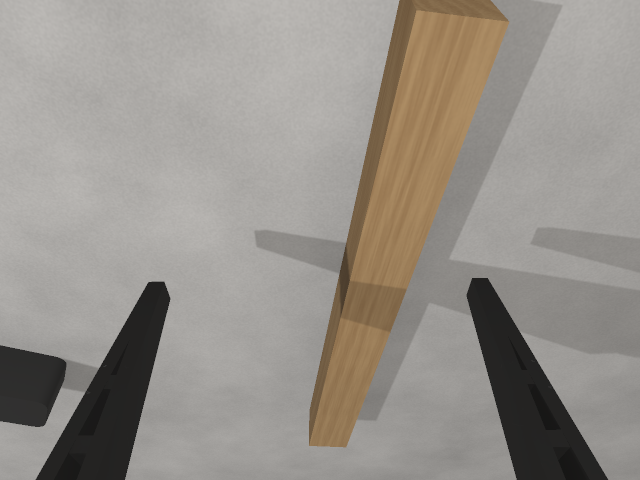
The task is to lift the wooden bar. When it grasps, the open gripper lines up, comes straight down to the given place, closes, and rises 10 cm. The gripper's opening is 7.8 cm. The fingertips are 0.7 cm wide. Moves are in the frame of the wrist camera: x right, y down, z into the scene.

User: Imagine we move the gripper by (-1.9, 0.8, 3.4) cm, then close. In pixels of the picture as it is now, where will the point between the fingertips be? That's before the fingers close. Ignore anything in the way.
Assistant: (260, 301)

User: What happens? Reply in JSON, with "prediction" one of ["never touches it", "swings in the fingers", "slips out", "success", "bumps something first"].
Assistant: {"prediction": "bumps something first"}

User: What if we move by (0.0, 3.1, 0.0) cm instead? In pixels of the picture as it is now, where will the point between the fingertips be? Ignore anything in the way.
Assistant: (318, 407)
